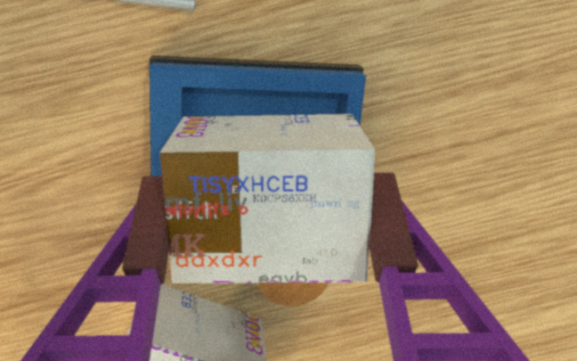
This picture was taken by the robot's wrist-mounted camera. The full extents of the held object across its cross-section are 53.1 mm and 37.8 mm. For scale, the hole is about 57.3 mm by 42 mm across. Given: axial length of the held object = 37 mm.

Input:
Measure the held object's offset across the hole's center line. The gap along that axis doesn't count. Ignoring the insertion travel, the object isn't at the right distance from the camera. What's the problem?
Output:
It's too far from the camera.
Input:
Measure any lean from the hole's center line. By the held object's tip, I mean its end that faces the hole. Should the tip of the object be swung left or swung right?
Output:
It should be swung left.
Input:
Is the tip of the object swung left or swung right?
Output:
It's swung right.
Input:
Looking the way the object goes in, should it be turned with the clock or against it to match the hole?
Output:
With it
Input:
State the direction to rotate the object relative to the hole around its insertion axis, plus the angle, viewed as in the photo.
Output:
clockwise, 4°
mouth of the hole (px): [262, 149]
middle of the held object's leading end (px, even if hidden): [268, 170]
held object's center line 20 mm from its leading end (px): [268, 195]
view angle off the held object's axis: 21°
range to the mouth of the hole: 17.2 cm
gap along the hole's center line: 14 mm
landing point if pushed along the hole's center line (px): [264, 157]
